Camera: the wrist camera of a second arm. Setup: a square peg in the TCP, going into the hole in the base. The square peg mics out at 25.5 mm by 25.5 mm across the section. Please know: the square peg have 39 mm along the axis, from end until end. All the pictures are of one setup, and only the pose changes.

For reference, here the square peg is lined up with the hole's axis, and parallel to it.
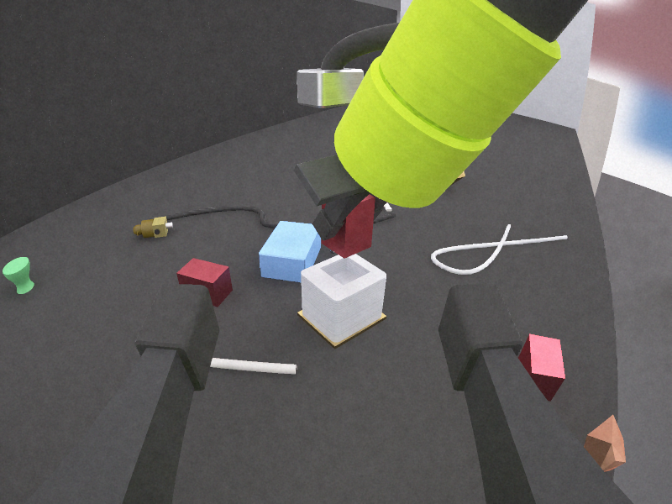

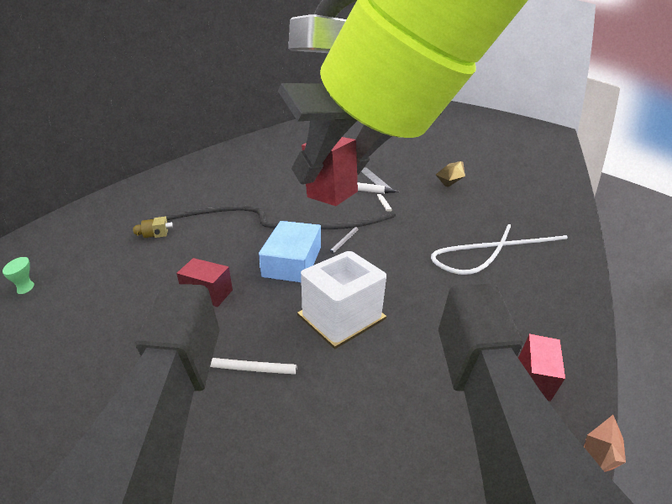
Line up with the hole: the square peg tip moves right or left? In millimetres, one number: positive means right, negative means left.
10.8
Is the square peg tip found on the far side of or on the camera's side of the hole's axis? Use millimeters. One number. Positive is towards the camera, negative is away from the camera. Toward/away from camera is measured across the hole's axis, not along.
-11.5
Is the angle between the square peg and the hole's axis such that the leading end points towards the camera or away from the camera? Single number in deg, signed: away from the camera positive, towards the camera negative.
3
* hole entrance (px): x=345, y=270
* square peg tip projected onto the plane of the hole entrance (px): x=331, y=261
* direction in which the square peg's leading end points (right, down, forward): [0.07, 0.82, 0.56]
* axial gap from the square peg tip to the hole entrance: 56.2 mm

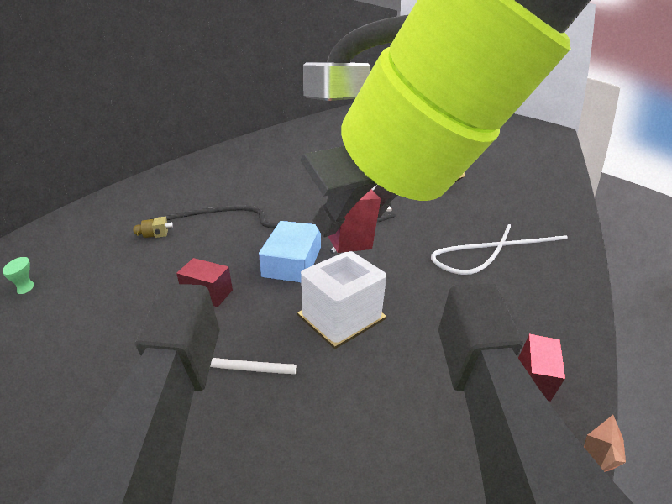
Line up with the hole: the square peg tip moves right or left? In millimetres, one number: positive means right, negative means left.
-1.6
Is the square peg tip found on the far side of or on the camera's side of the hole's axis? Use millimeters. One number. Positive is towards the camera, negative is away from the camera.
2.0
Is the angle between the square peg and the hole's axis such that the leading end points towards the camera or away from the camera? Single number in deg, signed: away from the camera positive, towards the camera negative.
1
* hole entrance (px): x=345, y=270
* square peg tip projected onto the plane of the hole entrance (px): x=347, y=271
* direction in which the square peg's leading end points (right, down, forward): [-0.09, 0.84, 0.53]
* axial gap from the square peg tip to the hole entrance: 26.2 mm

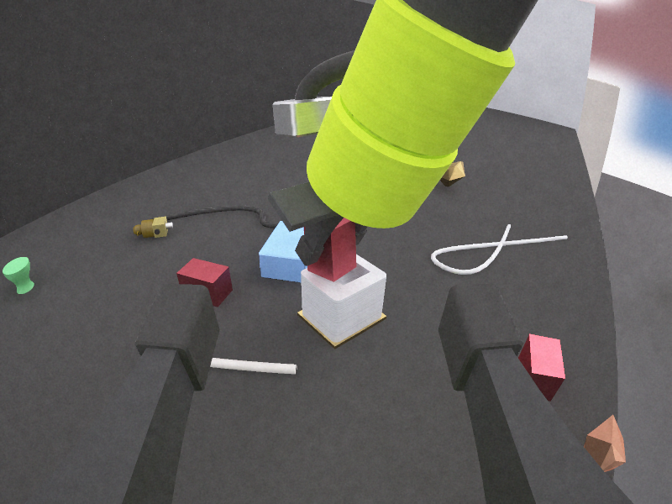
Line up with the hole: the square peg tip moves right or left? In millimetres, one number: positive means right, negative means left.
9.7
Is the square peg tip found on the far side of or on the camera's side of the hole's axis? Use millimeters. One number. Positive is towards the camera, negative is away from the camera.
4.3
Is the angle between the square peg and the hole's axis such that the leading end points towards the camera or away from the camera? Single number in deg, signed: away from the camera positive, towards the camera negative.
-4
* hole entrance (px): x=345, y=270
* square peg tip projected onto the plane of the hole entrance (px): x=332, y=272
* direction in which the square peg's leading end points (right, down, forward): [0.06, 0.89, 0.45]
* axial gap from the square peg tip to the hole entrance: 3.5 mm

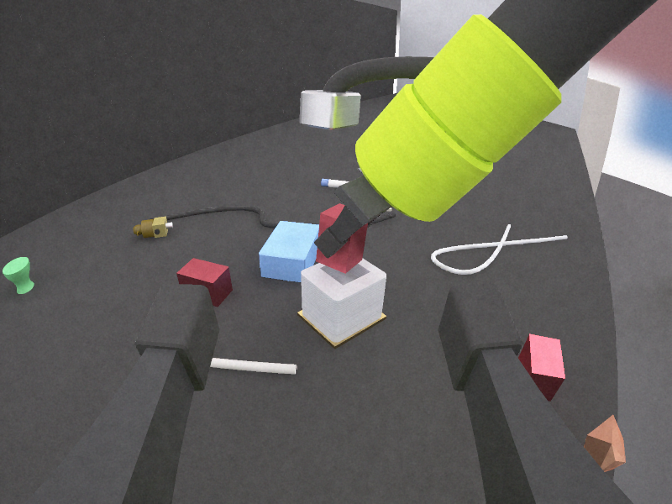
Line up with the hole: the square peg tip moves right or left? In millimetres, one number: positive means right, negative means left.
4.6
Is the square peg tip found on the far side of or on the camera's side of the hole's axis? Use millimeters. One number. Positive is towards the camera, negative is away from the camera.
-3.4
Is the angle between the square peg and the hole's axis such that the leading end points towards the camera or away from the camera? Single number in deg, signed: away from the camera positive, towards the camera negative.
-3
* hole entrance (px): x=345, y=270
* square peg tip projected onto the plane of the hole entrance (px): x=339, y=267
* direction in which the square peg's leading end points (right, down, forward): [-0.10, 0.88, 0.47]
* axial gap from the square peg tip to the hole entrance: 5.9 mm

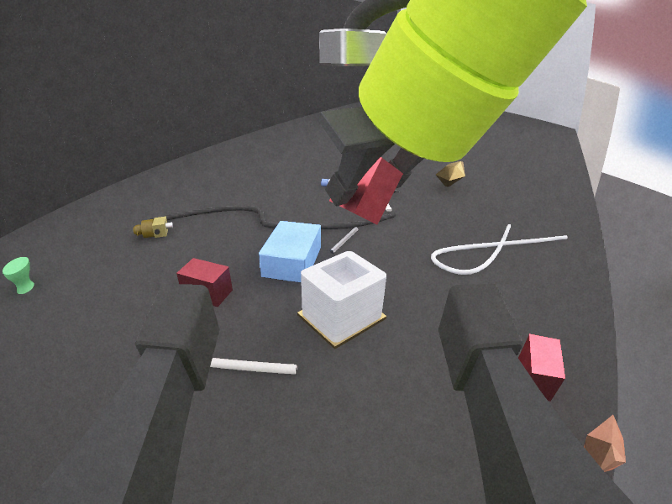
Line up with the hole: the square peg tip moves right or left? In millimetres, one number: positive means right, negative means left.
-3.8
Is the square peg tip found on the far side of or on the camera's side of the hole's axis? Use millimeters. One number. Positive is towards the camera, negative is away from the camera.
6.4
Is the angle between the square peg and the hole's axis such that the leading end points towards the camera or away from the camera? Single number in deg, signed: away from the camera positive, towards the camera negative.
-26
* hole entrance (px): x=345, y=270
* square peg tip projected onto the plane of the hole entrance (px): x=349, y=275
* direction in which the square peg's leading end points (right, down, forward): [-0.45, 0.89, 0.11]
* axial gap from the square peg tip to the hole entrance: 51.0 mm

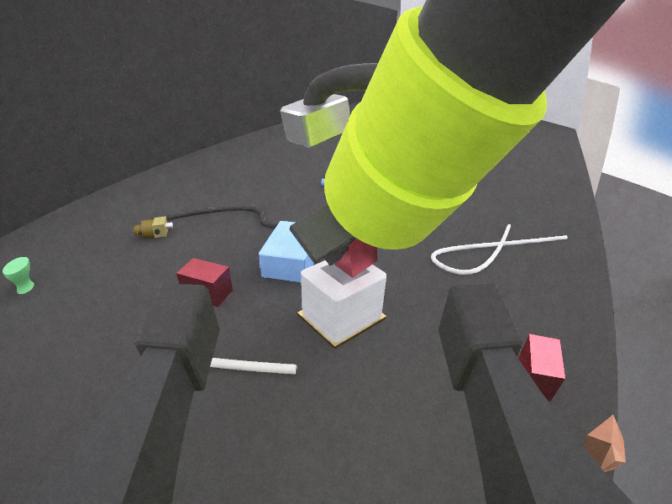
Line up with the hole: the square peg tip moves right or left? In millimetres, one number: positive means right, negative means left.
-6.3
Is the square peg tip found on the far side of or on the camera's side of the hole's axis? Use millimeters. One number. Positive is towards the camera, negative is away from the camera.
-6.6
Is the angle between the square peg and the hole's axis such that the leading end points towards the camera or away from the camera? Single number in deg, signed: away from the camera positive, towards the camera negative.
9
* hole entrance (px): x=345, y=270
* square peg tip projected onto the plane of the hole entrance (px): x=353, y=265
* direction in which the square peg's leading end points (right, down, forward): [0.13, 0.76, 0.64]
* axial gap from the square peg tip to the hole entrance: 3.9 mm

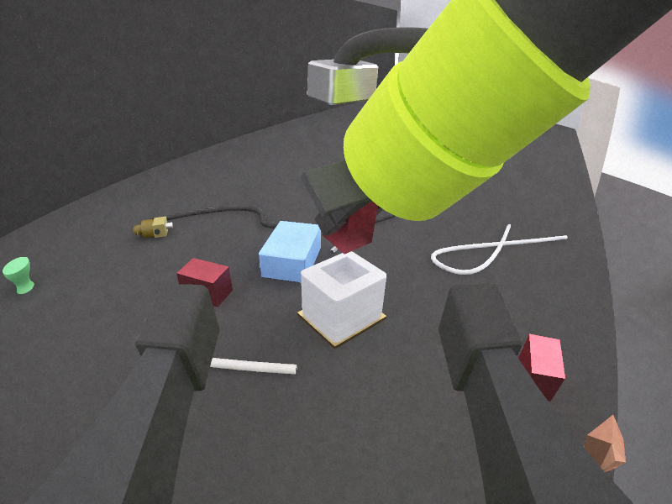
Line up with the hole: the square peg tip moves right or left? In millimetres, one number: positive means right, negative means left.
-0.3
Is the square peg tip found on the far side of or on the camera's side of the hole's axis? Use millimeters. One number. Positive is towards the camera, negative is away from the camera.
-2.5
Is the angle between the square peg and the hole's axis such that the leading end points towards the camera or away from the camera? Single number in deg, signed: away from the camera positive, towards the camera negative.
7
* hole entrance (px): x=345, y=270
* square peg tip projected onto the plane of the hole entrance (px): x=345, y=268
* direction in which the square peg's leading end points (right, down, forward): [-0.07, 0.78, 0.62]
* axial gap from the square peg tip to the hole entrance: 25.5 mm
